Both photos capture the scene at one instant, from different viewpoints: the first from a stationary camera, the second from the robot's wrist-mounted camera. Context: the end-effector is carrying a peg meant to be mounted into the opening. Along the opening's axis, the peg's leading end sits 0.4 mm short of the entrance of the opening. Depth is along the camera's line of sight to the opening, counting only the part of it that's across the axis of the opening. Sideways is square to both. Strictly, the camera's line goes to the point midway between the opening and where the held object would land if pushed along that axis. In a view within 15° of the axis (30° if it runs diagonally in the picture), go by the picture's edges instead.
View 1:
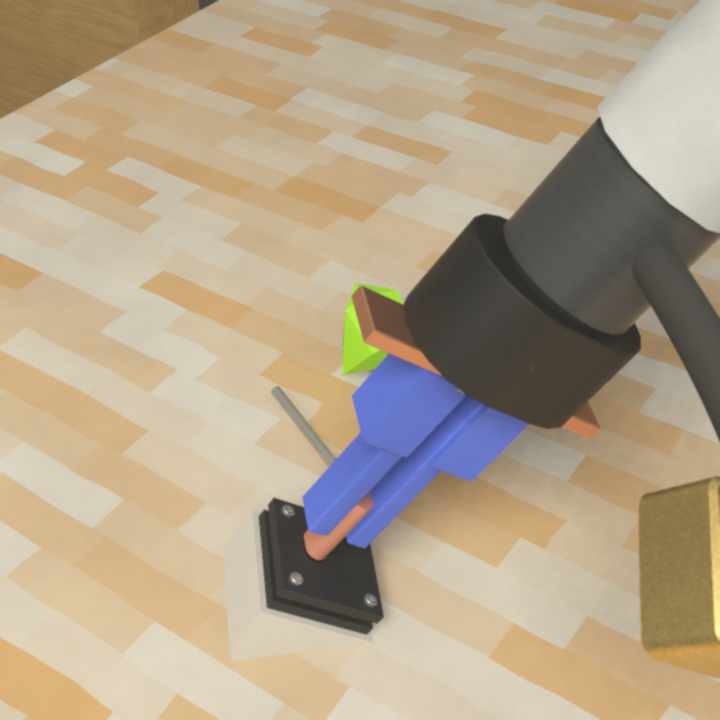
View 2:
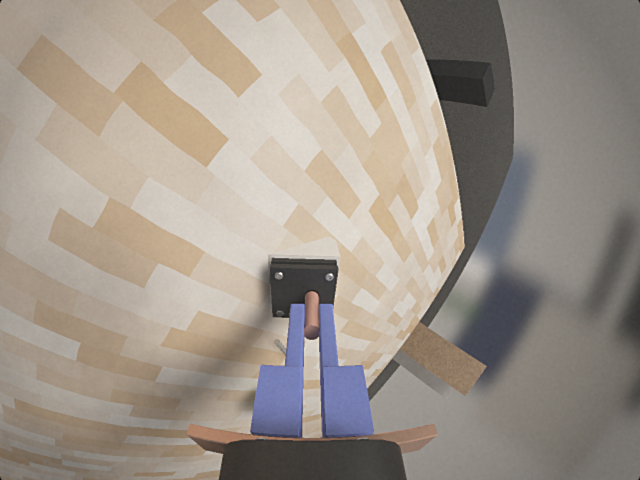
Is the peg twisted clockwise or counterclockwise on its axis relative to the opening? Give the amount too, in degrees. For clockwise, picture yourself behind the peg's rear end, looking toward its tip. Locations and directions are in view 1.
counterclockwise, 3 deg
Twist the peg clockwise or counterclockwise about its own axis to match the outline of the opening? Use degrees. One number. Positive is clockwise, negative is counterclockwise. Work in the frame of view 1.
3
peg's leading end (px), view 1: (314, 545)
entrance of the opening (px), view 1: (314, 547)
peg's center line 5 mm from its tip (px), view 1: (321, 537)
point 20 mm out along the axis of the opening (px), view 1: (342, 514)
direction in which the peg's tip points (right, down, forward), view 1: [-0.58, 0.67, 0.47]
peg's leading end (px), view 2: (311, 299)
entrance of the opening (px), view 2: (311, 297)
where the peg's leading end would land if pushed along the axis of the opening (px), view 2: (311, 298)
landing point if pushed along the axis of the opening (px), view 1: (314, 546)
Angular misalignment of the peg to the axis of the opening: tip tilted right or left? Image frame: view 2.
right
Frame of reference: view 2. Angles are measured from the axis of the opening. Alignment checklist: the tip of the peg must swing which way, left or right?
left
